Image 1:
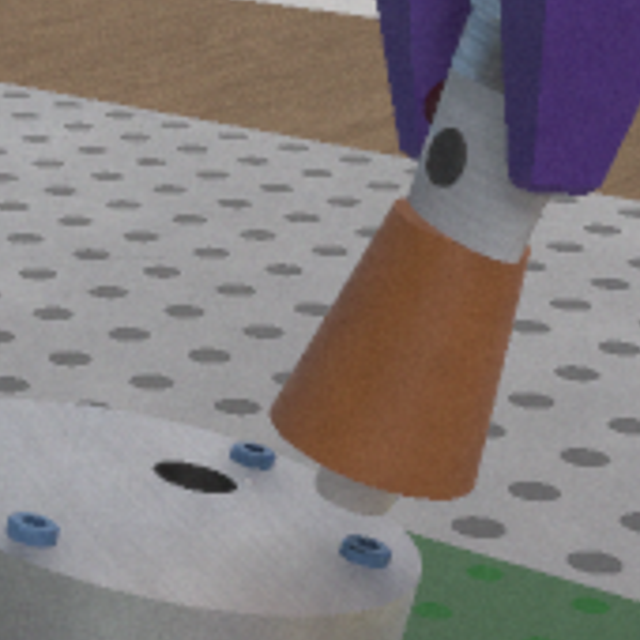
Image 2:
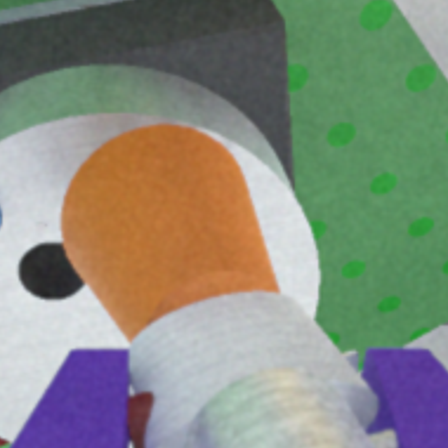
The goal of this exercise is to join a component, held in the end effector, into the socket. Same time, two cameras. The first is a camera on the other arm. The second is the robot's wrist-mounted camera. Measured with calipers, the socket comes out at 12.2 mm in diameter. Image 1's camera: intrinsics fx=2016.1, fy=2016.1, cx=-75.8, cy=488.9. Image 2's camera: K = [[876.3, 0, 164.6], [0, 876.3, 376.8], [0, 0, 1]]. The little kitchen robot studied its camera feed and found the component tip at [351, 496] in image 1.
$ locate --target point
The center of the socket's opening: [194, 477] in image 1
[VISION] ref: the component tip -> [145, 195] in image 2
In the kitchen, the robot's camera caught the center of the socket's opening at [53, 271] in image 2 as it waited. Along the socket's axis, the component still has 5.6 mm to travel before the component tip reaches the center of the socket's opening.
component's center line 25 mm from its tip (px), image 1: [419, 330]
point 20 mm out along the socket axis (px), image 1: [228, 343]
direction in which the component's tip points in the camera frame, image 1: [-0.26, 0.86, 0.43]
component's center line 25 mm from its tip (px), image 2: [185, 275]
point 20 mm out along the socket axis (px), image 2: [55, 344]
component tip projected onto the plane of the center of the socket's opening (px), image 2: [142, 178]
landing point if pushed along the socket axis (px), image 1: [340, 533]
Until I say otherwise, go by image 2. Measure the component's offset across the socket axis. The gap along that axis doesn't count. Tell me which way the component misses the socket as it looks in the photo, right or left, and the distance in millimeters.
Right, 16.1 millimeters
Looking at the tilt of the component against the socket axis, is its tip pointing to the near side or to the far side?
far side
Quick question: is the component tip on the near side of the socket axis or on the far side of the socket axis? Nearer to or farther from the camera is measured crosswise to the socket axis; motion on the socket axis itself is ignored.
near side
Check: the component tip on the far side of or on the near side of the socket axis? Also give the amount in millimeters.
near side, 16.0 mm
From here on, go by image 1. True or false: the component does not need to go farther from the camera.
False
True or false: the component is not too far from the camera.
True
